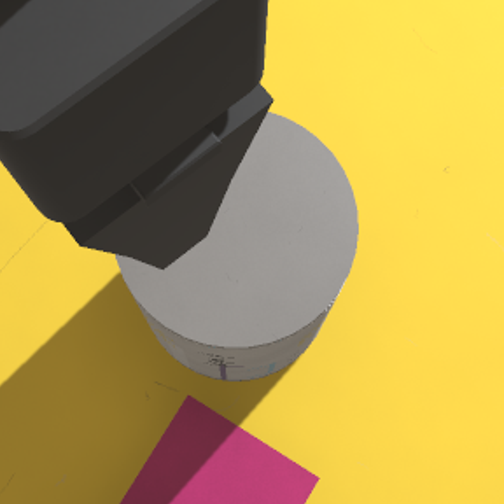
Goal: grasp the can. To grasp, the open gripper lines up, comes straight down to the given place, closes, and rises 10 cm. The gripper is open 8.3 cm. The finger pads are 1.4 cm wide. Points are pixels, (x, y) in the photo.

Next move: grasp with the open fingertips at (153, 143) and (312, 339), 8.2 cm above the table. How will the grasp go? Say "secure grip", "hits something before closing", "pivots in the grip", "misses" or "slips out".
secure grip
